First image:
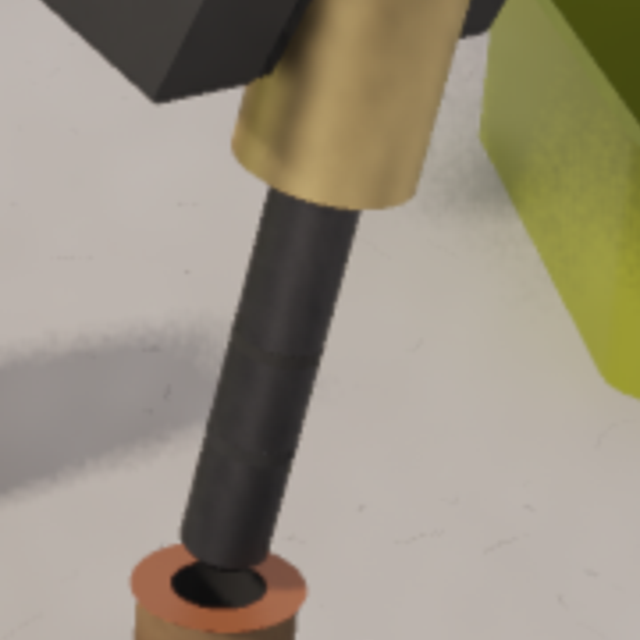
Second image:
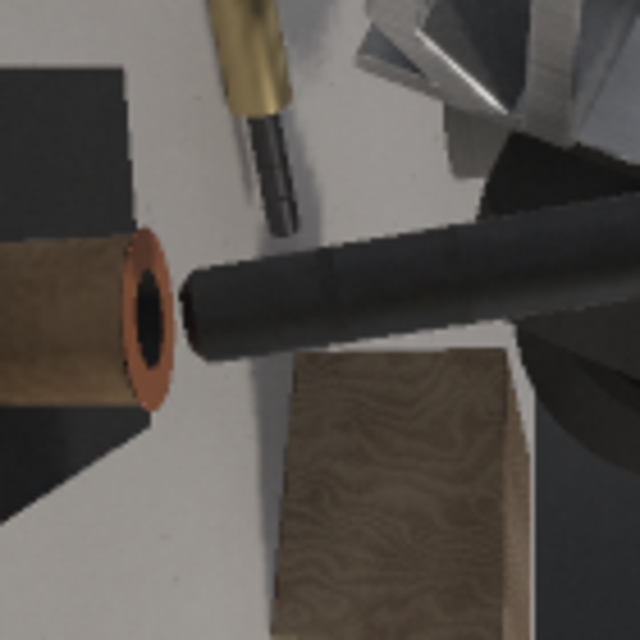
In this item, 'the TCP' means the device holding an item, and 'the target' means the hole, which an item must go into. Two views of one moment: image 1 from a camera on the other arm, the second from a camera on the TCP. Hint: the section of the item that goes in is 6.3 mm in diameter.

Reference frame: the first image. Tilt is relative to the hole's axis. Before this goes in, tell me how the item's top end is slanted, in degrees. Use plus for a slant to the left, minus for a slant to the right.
-9°
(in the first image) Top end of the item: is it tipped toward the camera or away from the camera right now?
toward
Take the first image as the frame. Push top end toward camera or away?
away
